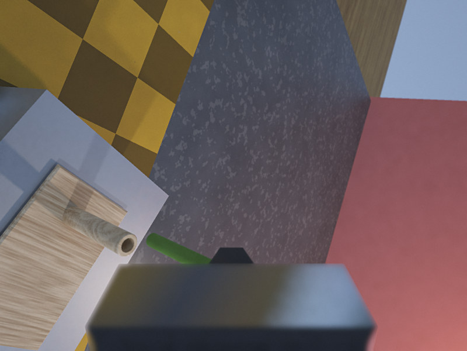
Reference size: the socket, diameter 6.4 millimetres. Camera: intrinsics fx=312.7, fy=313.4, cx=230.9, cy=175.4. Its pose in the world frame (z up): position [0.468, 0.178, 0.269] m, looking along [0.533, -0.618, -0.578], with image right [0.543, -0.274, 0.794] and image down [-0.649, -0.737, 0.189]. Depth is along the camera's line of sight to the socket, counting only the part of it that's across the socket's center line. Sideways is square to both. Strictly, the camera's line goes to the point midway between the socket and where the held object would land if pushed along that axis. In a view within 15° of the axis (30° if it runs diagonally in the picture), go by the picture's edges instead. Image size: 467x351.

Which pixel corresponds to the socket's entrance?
(127, 245)
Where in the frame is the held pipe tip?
(152, 239)
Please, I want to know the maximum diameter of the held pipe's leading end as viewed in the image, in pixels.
15
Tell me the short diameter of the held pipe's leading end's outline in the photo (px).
10
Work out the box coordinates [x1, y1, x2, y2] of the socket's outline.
[121, 237, 134, 252]
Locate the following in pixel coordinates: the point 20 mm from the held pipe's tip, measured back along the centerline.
(182, 254)
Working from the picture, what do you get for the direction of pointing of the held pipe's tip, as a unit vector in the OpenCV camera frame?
[-0.77, -0.17, 0.62]
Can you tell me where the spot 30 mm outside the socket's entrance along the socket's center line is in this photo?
(176, 271)
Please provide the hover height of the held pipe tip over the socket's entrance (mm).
4.7
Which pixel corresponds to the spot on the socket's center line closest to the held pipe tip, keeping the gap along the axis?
(134, 248)
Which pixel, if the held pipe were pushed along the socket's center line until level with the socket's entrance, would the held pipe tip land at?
(145, 236)
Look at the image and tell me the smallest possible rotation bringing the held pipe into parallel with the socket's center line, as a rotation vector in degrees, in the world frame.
[3, 1, 0]
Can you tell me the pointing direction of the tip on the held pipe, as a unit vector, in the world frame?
[0.02, -0.04, -1.00]
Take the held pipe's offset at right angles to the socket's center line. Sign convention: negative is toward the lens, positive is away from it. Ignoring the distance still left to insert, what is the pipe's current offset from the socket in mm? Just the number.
6.4
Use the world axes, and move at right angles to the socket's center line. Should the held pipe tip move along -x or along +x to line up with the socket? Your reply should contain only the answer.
-x
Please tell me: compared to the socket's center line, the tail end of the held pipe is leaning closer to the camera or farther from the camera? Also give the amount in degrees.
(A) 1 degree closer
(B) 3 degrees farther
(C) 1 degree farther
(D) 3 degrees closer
D
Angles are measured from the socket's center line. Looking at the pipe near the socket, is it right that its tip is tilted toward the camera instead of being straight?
No
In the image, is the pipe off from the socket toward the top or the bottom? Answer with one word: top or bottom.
top
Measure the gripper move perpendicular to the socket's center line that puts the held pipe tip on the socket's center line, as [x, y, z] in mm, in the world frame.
[-8.2, 4.0, 0.0]
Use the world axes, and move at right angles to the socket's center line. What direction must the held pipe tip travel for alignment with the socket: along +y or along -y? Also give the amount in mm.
4.0 mm +y
